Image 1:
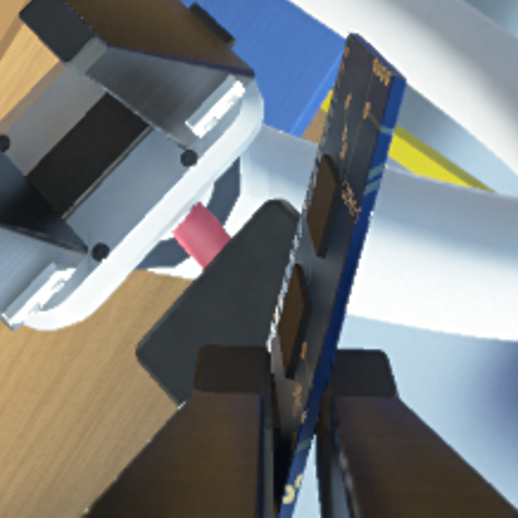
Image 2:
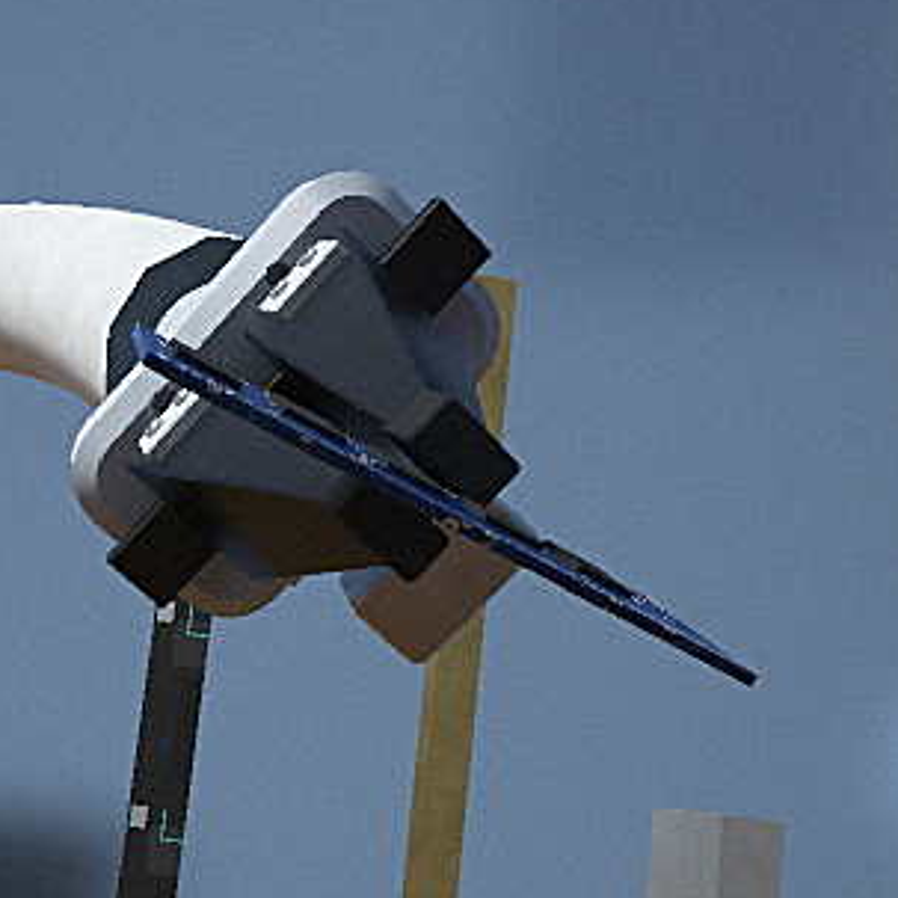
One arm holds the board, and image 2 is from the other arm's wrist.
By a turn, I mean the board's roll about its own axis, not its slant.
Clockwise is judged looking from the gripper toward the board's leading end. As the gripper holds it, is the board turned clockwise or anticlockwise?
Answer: Clockwise
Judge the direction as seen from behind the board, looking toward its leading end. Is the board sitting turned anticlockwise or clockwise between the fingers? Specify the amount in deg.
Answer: Clockwise, 15 deg
